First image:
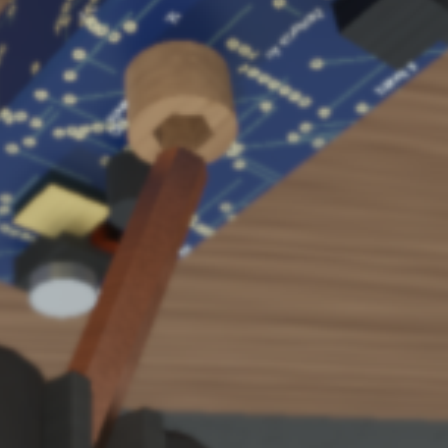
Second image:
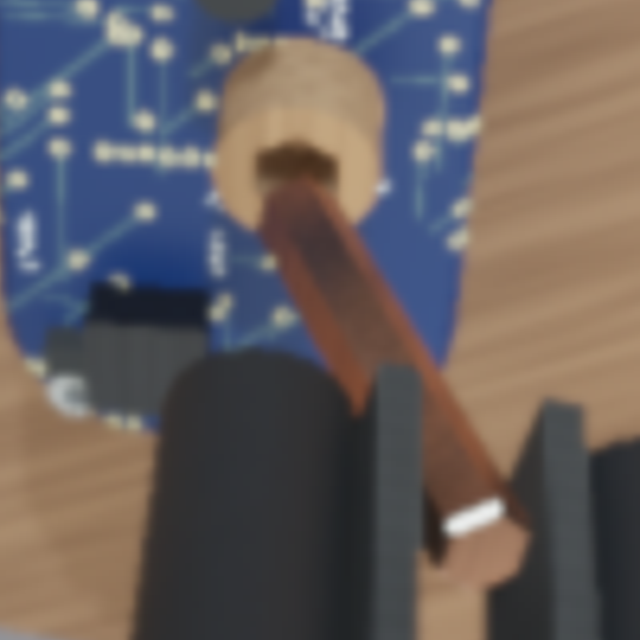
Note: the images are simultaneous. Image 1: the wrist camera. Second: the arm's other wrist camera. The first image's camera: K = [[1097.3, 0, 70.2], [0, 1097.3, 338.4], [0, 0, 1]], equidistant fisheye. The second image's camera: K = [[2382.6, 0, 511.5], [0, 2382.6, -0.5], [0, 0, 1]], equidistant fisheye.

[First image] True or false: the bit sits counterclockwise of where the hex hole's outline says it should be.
False.

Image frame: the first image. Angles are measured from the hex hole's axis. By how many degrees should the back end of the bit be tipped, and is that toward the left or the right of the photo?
21°, toward the right.

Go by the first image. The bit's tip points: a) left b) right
b

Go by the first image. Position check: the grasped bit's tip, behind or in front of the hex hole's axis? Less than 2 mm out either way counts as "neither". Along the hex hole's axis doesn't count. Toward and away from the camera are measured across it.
neither
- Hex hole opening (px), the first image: (183, 133)
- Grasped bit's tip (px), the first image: (184, 162)
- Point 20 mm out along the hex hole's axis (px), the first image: (201, 309)
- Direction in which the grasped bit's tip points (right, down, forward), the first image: [0.34, -0.81, 0.49]
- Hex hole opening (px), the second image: (295, 175)
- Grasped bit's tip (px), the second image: (295, 212)
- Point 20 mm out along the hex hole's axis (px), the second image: (276, 398)
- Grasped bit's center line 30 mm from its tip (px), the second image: (445, 481)
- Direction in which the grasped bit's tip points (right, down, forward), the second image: [-0.33, -0.38, 0.87]
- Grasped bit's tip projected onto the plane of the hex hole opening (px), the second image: (298, 174)
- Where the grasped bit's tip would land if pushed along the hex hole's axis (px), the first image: (180, 133)

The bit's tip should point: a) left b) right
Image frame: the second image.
b

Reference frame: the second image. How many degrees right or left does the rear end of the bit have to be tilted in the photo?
17° left.
